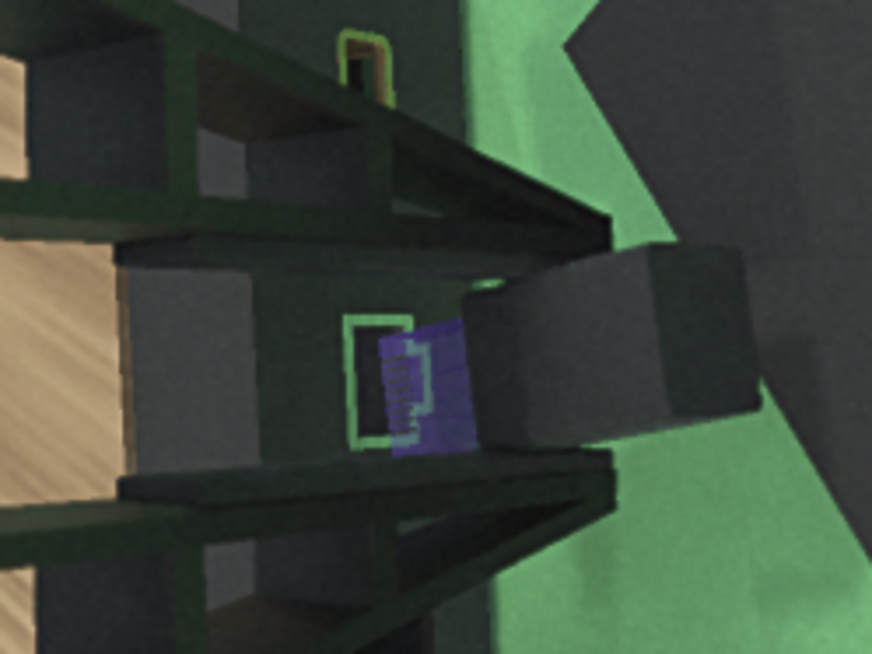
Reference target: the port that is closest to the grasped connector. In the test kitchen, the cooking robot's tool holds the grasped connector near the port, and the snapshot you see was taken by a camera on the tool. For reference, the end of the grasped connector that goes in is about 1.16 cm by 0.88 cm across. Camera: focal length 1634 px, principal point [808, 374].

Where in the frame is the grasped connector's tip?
[410, 398]

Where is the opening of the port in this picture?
[381, 380]

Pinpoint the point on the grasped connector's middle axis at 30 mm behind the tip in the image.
[636, 345]

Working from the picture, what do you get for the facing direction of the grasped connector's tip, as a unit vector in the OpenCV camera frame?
[-0.80, 0.16, 0.58]

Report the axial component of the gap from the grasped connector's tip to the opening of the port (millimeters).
13.8 mm

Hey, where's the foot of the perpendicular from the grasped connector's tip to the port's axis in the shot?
[469, 375]

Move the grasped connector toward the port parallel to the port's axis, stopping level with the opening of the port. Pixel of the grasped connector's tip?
[322, 402]

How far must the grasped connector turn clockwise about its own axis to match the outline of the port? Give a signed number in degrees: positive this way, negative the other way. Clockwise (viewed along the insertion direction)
-1

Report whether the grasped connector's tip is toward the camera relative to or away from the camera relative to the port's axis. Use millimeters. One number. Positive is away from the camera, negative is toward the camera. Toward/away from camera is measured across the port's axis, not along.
-7.7

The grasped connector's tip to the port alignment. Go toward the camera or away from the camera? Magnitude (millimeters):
away, 7.7 mm

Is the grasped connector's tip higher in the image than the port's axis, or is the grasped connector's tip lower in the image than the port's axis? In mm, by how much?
lower, 2.0 mm

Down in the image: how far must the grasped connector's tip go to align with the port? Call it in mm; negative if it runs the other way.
-2.0

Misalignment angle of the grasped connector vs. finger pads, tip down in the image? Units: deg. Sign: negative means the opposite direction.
9

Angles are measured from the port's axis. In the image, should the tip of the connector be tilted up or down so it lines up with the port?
up

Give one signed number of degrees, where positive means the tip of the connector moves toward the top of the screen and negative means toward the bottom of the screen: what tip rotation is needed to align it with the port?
7

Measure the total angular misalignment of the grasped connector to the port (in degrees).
7°
